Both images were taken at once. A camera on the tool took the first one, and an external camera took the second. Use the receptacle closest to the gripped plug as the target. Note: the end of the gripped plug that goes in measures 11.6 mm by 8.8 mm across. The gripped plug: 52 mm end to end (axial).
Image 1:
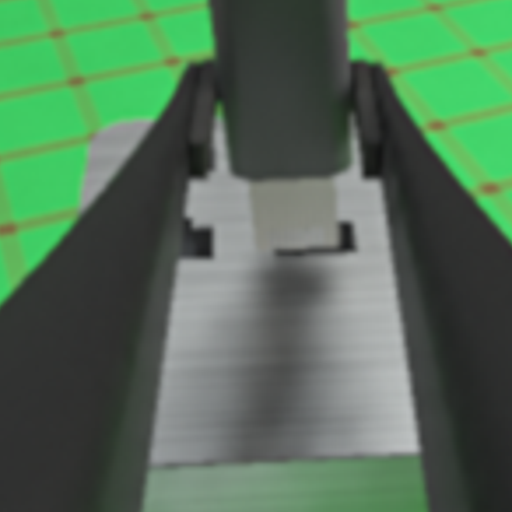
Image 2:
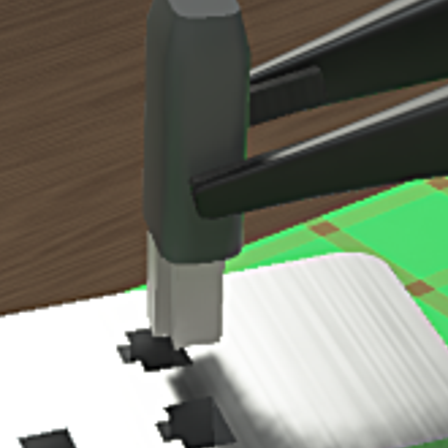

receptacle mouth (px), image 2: (158, 347)
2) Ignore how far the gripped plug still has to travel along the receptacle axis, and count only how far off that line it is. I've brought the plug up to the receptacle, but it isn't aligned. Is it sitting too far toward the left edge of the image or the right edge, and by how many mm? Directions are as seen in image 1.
The left edge, 2.5 mm
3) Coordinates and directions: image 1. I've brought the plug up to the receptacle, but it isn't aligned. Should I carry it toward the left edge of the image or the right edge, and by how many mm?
The right edge, 2.5 mm
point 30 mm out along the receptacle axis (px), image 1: (315, 67)
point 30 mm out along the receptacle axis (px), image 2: (145, 161)
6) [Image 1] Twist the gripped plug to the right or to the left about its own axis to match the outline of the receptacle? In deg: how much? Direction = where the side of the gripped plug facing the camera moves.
3° right
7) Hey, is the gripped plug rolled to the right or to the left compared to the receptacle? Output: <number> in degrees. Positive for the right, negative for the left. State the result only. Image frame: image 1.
-3
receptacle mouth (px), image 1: (314, 238)
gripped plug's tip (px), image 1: (297, 232)
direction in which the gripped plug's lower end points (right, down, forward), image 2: [-0.09, 0.86, 0.51]
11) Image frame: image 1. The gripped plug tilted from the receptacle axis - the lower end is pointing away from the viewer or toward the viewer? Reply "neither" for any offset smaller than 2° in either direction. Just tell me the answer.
away
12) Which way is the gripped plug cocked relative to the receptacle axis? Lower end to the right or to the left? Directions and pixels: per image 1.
right
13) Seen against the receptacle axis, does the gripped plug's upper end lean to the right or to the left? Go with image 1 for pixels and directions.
left
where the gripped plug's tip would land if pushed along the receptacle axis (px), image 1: (297, 257)
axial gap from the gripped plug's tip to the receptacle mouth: 4.6 mm
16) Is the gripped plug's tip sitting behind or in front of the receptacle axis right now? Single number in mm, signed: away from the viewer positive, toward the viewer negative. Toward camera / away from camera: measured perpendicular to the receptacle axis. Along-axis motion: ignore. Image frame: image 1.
-4.1
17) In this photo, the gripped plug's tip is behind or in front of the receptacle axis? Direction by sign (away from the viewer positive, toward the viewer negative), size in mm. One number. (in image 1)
-4.1
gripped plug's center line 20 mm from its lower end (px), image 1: (288, 124)
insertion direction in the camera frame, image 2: [-0.01, 0.88, 0.48]
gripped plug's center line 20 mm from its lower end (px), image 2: (192, 202)
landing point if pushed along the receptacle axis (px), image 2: (190, 352)
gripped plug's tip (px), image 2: (188, 324)
